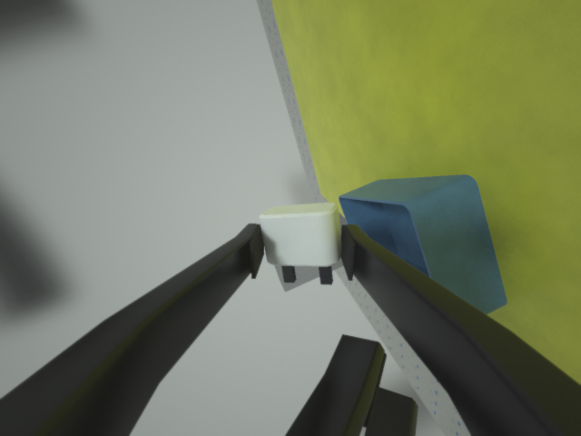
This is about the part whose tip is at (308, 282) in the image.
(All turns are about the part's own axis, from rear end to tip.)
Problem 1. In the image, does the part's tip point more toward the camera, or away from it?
Away

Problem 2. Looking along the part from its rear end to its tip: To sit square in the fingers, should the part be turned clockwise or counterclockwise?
Counterclockwise

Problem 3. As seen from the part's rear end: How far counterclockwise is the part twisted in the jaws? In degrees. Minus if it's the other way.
-17

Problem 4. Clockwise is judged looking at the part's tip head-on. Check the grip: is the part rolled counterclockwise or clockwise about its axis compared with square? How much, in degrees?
Counterclockwise, 17°

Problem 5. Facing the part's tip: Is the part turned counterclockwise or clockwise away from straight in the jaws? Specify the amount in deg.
Counterclockwise, 17°
